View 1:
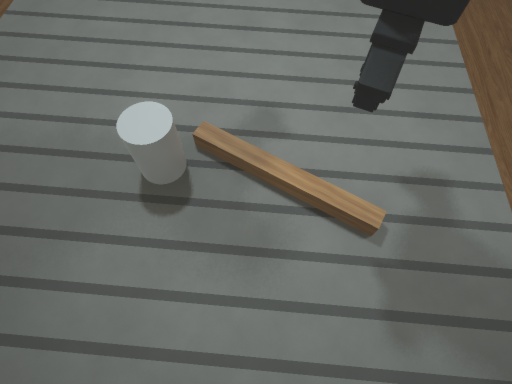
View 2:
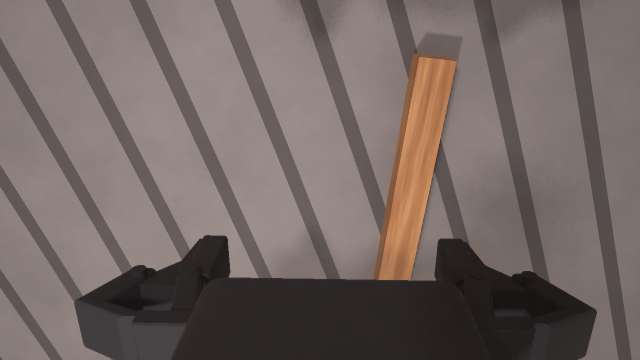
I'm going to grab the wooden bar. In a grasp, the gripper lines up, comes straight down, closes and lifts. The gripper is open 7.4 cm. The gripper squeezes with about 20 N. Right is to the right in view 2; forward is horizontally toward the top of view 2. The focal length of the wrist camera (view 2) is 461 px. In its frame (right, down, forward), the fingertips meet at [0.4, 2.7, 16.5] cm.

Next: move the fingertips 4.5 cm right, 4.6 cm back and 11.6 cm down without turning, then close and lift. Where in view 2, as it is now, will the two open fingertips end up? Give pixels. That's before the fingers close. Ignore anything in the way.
[345, 224] and [464, 226]

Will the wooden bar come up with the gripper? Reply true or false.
true
